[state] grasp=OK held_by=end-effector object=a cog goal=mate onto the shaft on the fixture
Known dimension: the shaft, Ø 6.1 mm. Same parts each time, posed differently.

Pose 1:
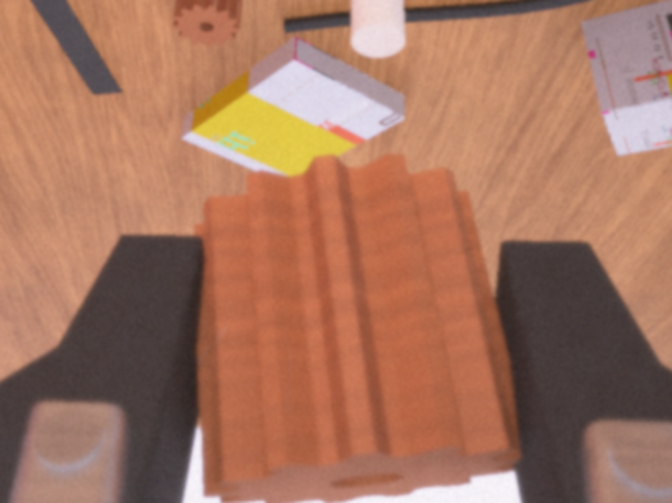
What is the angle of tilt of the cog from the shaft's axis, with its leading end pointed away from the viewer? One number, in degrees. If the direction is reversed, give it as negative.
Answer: -3.4
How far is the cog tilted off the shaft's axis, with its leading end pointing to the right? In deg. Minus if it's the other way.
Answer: -7.7
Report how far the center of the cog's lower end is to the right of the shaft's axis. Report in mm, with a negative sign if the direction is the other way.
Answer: -5
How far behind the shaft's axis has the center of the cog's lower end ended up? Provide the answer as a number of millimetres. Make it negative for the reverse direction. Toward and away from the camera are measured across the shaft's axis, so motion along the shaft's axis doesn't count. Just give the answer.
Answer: 2
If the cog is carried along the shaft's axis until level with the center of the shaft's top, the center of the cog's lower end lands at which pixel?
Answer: [333, 54]
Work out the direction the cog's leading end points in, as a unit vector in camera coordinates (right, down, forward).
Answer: [-0.09, -0.81, 0.58]
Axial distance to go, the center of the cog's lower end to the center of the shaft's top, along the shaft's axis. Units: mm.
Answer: 21 mm

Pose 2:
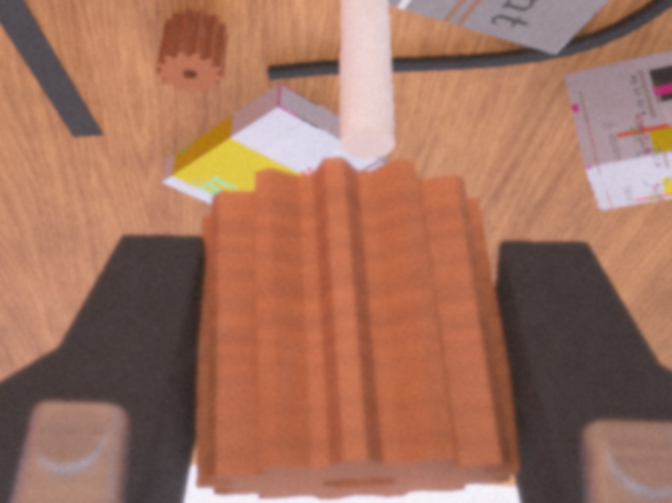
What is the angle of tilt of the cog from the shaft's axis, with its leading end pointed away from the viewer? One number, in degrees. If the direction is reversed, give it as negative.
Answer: -6.6
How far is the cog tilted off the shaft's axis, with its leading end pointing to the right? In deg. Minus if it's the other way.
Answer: -4.1
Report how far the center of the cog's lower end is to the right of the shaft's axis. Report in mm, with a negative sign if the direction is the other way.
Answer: -3
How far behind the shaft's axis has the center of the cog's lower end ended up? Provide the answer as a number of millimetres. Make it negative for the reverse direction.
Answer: -3
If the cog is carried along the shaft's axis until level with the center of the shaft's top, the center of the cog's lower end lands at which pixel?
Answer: [339, 129]
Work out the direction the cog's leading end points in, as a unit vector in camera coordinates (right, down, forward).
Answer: [-0.03, -0.83, 0.56]
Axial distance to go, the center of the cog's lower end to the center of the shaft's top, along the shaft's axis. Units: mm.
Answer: 11 mm

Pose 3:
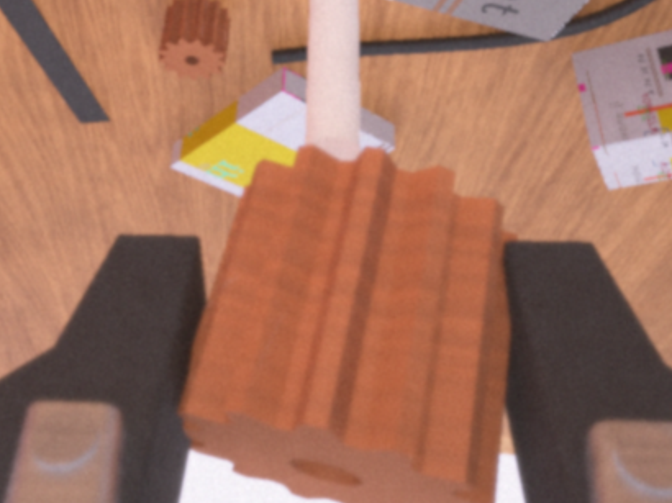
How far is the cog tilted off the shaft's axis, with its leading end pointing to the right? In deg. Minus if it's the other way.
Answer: 11.6
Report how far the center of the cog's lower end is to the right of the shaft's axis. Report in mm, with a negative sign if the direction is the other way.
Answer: 5
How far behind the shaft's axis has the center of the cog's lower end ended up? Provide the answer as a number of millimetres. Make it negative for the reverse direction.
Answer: -1
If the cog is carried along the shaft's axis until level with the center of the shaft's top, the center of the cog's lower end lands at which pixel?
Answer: [374, 145]
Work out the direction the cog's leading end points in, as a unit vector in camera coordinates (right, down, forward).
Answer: [0.25, -0.76, 0.60]
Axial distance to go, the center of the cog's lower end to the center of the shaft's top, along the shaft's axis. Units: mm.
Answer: 9 mm

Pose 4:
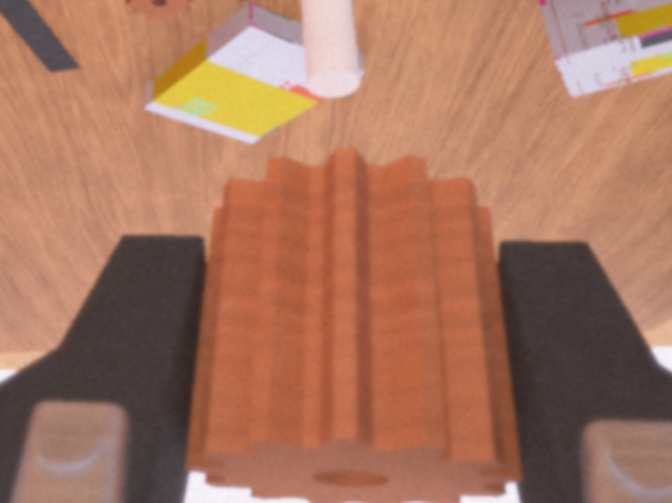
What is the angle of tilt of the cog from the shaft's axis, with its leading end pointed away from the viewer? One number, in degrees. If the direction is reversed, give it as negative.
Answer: 4.8
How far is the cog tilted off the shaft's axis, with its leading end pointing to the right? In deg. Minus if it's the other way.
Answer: 4.6
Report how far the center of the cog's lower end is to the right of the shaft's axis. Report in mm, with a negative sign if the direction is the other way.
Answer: 0
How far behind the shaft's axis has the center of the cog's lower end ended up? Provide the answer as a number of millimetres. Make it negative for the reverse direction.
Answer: -1
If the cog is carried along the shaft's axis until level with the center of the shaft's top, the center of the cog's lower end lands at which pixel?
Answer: [337, 76]
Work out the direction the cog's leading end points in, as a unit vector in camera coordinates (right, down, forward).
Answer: [0.05, -0.78, 0.62]
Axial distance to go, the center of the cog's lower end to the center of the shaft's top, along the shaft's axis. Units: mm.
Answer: 17 mm

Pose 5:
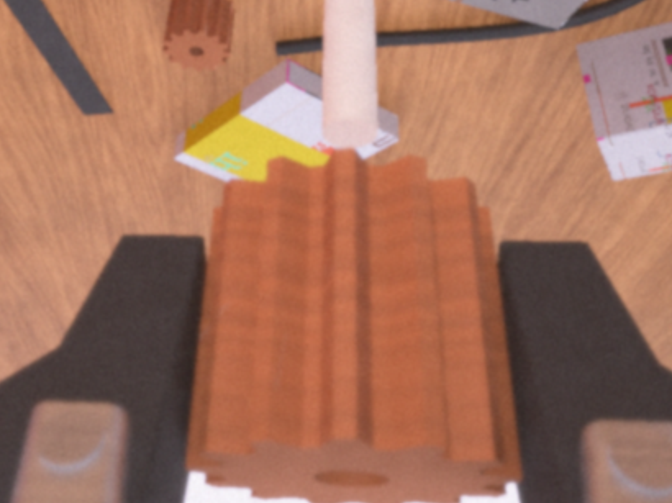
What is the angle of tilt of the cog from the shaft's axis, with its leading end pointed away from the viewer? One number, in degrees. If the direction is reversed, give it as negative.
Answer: 0.0
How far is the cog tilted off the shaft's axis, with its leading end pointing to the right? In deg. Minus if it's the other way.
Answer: 0.0
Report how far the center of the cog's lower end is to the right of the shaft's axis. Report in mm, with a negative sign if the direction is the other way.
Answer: 0
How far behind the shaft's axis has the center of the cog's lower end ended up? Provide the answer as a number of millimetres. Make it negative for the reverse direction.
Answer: 0
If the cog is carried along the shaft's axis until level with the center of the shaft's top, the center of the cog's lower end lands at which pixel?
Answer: [349, 133]
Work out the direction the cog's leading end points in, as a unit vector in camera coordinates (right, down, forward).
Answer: [0.05, -0.78, 0.62]
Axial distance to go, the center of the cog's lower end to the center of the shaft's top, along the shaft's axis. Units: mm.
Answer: 10 mm

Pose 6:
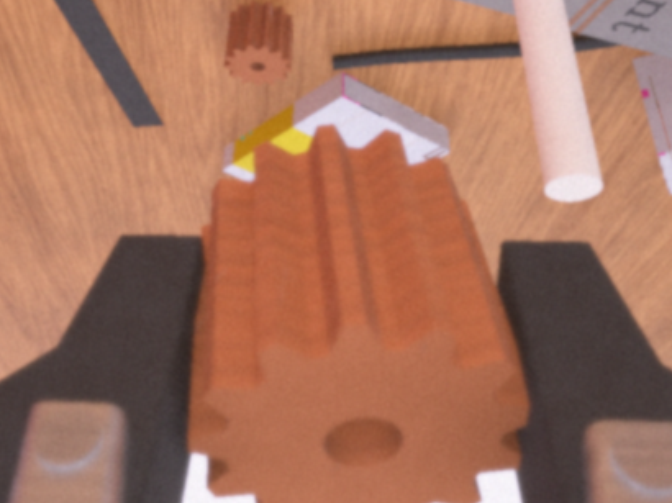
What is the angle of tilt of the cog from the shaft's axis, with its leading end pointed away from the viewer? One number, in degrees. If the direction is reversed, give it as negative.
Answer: 19.7
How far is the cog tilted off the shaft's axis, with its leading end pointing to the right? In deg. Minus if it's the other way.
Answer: -9.0
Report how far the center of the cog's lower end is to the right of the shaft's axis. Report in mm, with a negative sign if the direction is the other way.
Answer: -26
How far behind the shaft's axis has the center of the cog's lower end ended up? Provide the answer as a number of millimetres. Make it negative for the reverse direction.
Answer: -8
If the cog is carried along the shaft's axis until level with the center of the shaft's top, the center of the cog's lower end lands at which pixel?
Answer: [335, 168]
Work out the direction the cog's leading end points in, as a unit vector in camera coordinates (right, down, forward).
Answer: [-0.04, -0.51, 0.86]
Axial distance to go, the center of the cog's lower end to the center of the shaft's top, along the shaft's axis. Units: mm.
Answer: 7 mm

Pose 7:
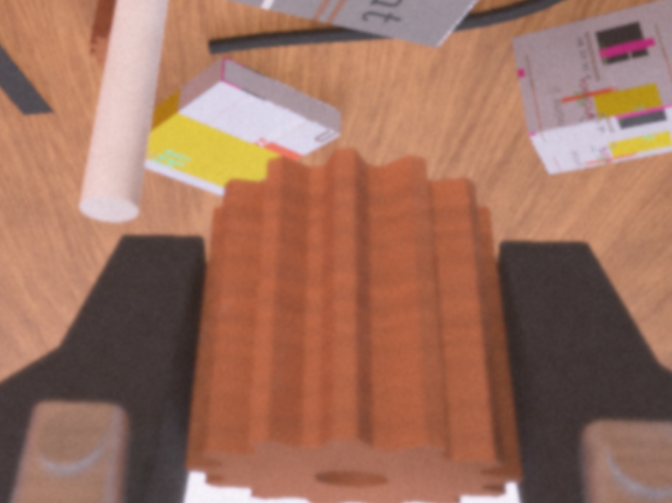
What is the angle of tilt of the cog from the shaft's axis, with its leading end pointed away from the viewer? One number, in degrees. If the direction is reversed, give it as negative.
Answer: 1.6
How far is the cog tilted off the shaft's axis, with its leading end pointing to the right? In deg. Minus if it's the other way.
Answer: 1.4
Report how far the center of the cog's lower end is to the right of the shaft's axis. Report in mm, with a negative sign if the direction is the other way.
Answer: 25
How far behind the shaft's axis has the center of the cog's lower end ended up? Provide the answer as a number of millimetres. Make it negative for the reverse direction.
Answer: -3
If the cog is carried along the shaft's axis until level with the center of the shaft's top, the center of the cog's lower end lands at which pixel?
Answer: [349, 212]
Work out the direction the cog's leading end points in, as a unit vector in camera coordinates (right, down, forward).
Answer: [0.05, -0.78, 0.62]
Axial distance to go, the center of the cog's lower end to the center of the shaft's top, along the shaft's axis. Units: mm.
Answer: 1 mm

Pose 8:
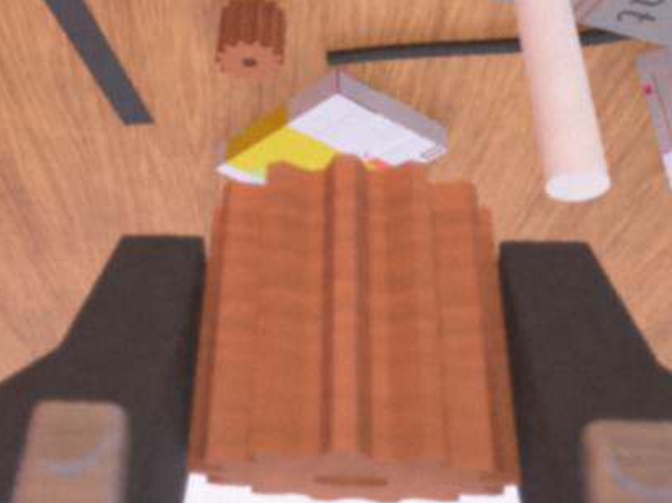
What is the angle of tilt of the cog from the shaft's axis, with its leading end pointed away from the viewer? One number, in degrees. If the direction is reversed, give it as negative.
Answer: -2.7
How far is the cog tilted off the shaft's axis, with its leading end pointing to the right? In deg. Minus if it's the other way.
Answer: 0.5
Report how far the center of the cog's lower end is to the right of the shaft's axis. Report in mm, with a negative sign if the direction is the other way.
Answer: -23
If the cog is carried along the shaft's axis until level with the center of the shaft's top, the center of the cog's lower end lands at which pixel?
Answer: [350, 193]
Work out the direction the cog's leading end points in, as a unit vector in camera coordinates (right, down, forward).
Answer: [0.05, -0.81, 0.58]
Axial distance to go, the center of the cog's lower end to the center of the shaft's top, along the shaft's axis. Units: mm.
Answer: 3 mm
